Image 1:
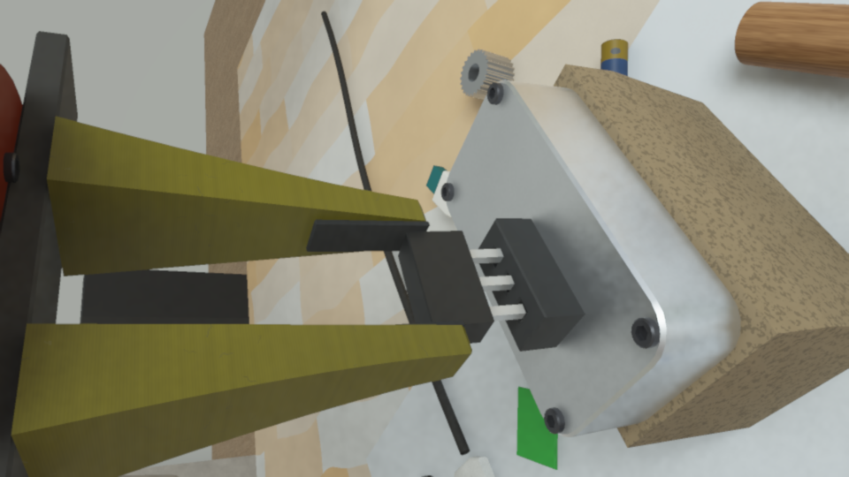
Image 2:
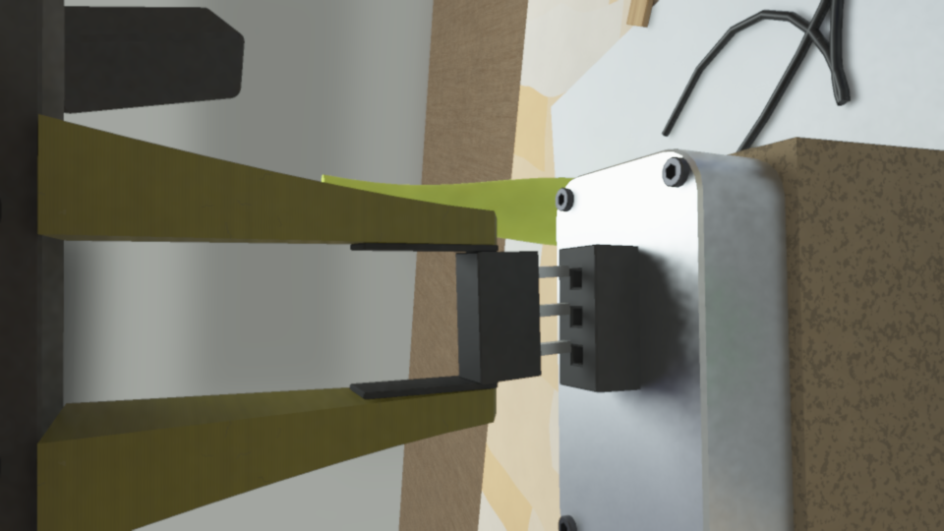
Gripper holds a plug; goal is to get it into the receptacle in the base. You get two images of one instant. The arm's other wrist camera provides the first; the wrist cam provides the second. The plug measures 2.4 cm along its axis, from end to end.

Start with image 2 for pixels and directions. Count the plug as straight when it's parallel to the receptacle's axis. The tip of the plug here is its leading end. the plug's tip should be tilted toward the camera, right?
yes
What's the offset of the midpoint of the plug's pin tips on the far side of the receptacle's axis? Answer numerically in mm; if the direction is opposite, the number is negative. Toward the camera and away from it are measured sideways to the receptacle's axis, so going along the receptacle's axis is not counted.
2
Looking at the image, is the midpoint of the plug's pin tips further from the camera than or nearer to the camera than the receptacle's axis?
further
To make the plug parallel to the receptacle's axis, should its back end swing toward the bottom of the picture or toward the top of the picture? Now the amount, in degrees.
up, 3 deg
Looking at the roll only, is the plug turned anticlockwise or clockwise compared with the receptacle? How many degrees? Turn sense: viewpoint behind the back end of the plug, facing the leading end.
clockwise, 3 deg
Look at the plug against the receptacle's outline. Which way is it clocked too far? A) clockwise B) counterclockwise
A
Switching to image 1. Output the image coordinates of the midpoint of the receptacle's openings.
(506, 283)
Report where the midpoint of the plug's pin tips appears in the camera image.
(510, 282)
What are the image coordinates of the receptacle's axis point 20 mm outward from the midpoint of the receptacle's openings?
(432, 287)
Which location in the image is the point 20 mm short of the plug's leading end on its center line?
(431, 287)
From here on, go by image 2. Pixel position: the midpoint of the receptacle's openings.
(576, 317)
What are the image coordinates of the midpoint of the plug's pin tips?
(566, 308)
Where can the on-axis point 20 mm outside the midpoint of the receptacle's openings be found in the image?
(491, 318)
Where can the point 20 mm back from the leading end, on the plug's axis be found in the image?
(486, 315)
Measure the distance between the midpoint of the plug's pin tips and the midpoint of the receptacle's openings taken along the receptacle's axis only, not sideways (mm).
1 mm
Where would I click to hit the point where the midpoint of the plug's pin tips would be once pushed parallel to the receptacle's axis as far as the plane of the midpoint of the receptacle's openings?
(569, 308)
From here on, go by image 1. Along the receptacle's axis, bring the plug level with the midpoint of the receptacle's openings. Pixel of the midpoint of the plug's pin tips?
(513, 282)
